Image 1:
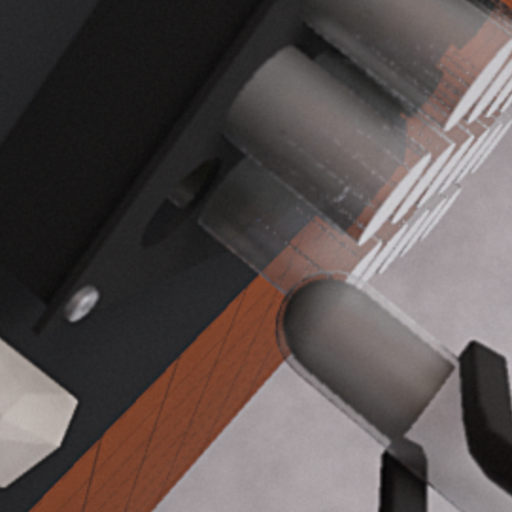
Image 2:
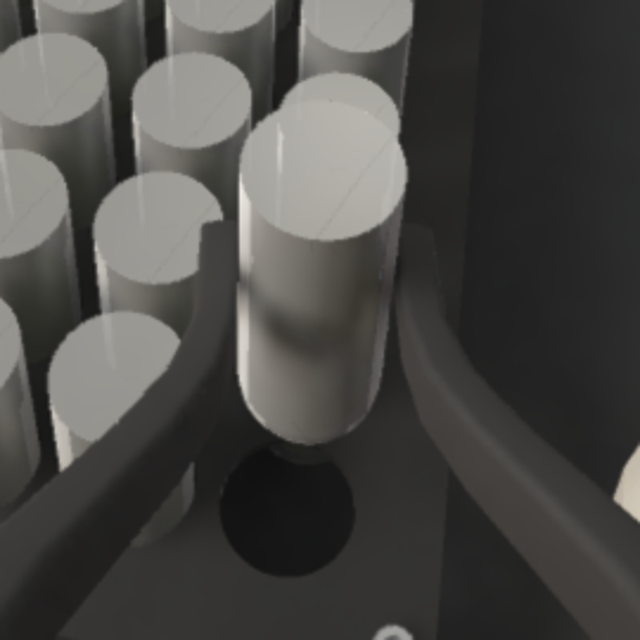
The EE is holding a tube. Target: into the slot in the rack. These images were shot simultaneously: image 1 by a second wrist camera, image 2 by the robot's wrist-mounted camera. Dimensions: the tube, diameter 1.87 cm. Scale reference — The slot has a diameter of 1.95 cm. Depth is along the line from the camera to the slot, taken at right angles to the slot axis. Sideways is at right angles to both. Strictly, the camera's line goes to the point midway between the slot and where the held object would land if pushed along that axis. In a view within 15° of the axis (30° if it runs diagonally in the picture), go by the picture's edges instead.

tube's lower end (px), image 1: [289, 292]
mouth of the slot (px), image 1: [182, 202]
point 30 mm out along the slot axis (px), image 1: [319, 315]
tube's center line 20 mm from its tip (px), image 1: [381, 369]
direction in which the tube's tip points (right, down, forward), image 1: [-0.78, -0.60, 0.16]
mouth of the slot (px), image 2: [287, 505]
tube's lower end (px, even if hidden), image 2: [307, 401]
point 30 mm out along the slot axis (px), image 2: [293, 399]
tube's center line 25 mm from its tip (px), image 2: [314, 299]
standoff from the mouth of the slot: 2.3 cm
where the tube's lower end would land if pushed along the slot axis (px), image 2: [301, 482]
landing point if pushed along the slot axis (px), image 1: [186, 206]

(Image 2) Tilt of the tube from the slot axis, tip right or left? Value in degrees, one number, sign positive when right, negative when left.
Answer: 0

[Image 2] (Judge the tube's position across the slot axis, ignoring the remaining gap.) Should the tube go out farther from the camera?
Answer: No

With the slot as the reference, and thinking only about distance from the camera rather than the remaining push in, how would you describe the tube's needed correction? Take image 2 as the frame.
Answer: Closer to the camera

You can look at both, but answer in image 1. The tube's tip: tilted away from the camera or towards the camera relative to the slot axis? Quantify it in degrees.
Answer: 0°
